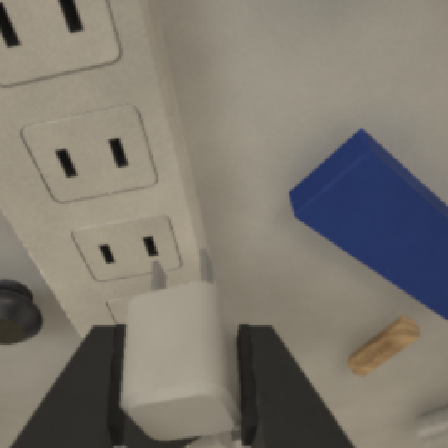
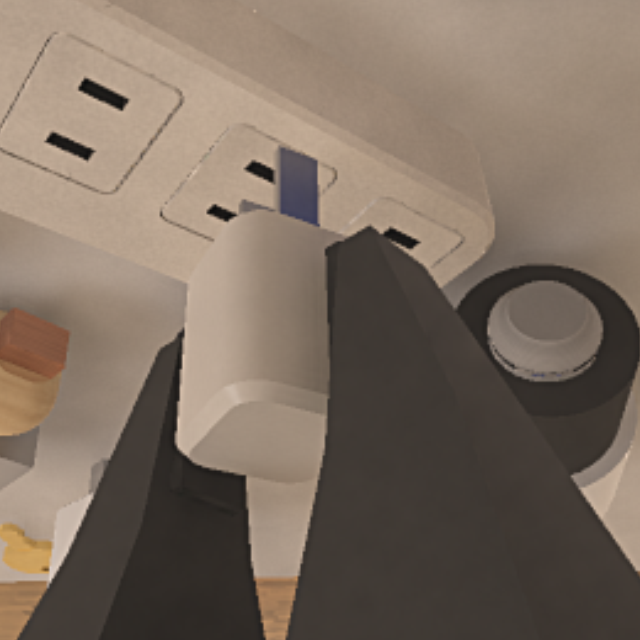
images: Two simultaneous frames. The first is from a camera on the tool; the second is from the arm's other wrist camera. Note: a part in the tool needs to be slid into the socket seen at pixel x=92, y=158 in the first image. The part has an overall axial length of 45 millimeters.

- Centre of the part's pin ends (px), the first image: (182, 261)
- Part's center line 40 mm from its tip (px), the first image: (182, 399)
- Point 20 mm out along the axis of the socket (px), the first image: (86, 216)
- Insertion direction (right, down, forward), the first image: [-0.04, -0.82, 0.56]
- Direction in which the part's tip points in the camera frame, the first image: [0.00, -0.83, 0.56]
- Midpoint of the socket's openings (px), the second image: (86, 121)
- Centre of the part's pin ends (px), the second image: (276, 181)
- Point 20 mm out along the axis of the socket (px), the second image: (71, 212)
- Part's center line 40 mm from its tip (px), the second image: (275, 411)
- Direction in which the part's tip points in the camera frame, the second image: [0.00, -0.83, 0.56]
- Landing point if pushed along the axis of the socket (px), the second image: (274, 125)
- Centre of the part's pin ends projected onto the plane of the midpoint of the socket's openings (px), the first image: (180, 227)
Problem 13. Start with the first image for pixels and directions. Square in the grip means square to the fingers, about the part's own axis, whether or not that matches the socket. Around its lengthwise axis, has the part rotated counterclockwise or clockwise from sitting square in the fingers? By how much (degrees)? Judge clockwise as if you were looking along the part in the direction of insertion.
Counterclockwise, 19°
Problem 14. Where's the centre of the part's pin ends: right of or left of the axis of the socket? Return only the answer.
Right
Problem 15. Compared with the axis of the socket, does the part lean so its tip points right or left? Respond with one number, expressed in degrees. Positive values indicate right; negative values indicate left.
2
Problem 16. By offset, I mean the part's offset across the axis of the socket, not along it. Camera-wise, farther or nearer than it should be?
Farther
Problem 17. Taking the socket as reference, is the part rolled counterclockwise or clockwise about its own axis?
Counterclockwise
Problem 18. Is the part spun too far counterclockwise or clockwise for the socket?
Counterclockwise
